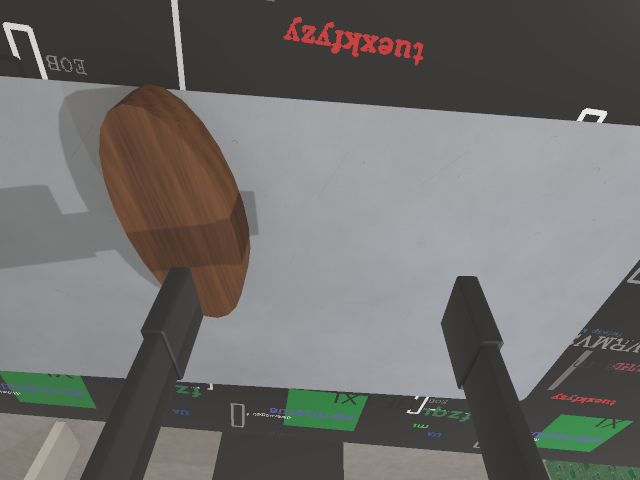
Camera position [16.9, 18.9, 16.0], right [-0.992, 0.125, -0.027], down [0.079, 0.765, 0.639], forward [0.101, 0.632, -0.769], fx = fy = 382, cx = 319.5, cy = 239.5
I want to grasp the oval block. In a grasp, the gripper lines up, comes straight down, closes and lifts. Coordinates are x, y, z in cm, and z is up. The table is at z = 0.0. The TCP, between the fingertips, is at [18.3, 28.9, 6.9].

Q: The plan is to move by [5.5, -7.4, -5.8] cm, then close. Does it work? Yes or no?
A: No

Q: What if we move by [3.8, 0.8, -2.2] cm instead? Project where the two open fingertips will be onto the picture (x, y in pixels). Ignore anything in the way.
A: [132, 273] and [342, 280]

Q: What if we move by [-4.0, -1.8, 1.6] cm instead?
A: [299, 282] and [614, 291]

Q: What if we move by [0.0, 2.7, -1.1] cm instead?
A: [225, 315] and [436, 322]

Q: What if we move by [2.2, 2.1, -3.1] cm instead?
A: [184, 277] and [377, 283]
